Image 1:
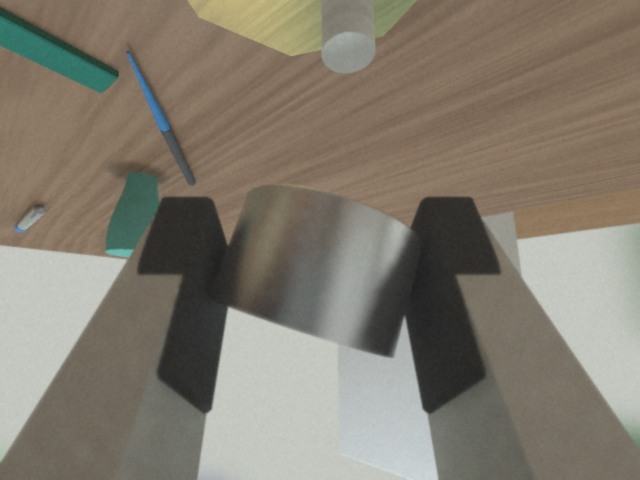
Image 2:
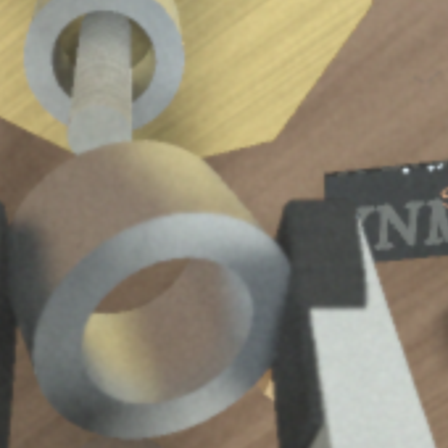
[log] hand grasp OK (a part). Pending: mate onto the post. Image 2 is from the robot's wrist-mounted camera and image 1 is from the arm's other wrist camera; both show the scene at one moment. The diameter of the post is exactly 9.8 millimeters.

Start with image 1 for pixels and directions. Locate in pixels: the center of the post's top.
(348, 54)
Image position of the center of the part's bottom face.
(331, 225)
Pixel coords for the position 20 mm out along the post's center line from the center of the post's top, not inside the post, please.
(351, 154)
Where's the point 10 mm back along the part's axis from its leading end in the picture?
(313, 283)
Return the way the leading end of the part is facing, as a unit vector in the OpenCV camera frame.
[0.30, -0.93, 0.19]
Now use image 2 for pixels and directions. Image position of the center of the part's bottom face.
(121, 249)
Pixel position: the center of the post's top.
(99, 135)
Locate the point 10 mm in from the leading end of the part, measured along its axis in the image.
(147, 296)
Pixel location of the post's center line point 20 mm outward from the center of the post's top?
(95, 201)
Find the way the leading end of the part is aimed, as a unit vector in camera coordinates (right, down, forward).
[-0.30, -0.52, 0.80]
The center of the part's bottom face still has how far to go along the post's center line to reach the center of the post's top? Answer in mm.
32.3 mm
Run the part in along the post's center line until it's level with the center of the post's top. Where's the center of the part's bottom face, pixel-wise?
(122, 132)
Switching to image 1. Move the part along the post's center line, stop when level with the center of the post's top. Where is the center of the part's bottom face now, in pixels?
(329, 56)
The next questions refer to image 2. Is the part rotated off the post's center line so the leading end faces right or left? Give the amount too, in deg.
17° left
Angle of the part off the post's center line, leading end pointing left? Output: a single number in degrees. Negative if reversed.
17
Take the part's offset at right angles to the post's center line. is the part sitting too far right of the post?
yes
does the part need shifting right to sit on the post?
no
